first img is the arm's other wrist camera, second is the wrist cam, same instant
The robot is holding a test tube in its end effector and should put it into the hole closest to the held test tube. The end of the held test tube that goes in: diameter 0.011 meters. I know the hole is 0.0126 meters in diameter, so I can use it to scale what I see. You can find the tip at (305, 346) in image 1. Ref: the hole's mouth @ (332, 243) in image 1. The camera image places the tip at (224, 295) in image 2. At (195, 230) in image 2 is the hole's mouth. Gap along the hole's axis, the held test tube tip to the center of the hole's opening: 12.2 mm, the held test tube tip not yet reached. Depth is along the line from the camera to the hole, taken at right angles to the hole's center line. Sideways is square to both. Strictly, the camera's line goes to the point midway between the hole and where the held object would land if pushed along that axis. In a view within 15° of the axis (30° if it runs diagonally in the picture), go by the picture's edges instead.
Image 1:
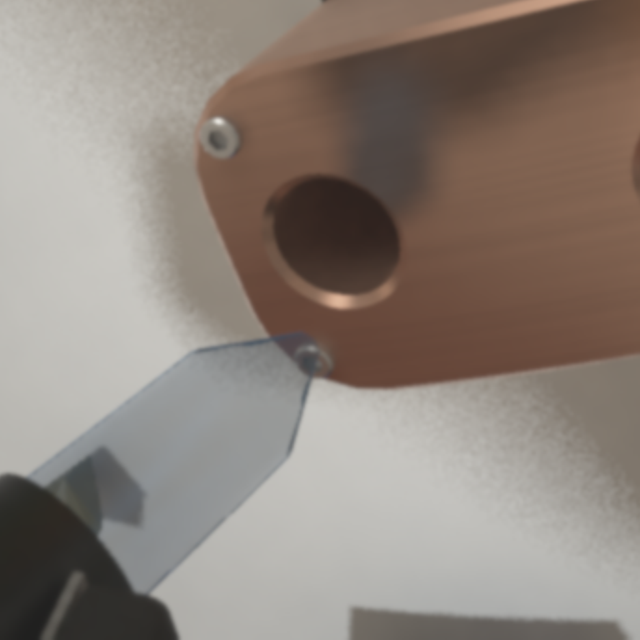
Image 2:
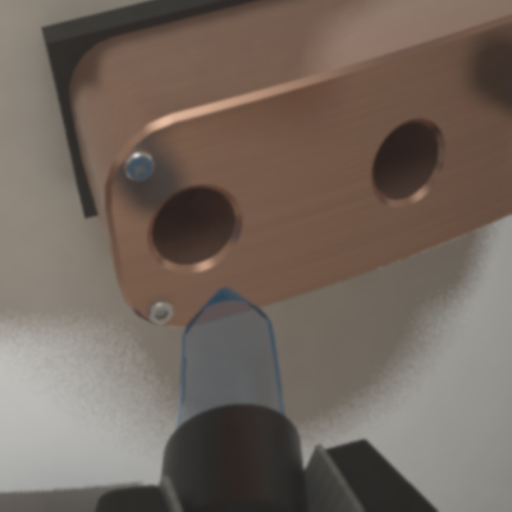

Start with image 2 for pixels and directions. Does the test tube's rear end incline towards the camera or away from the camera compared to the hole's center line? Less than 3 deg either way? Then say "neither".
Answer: Towards

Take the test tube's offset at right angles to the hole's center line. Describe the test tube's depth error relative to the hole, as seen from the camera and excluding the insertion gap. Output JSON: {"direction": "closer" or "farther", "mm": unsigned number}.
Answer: {"direction": "farther", "mm": 3.4}

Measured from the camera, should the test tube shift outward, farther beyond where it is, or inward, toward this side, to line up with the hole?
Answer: Inward
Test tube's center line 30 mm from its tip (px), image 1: (53, 564)
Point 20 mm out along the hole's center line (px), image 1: (249, 367)
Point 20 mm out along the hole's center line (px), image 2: (237, 310)
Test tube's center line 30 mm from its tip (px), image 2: (232, 461)
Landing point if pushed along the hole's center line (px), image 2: (201, 249)
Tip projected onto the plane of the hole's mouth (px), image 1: (349, 273)

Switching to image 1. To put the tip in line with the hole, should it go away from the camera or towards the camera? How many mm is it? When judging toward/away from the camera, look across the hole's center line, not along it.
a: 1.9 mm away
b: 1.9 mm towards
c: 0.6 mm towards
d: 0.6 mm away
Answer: b

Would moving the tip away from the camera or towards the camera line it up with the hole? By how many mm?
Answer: Towards, 1.9 mm

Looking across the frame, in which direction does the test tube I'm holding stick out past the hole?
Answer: To the right.

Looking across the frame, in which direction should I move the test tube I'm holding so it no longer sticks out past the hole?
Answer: To the left.
